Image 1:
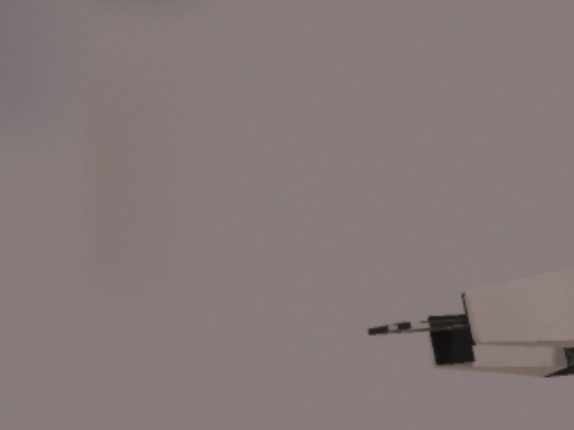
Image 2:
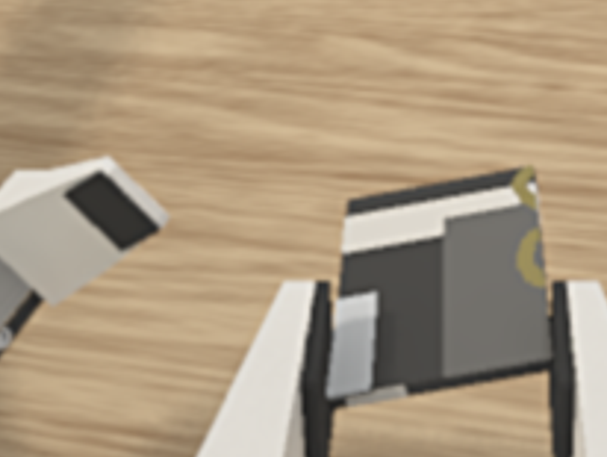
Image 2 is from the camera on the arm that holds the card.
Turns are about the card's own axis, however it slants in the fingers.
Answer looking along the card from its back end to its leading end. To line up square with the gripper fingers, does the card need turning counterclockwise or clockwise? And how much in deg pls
clockwise, 12 degrees
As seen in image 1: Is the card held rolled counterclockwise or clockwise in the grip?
clockwise
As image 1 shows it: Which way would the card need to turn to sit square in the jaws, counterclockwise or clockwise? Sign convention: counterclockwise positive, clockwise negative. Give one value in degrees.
12
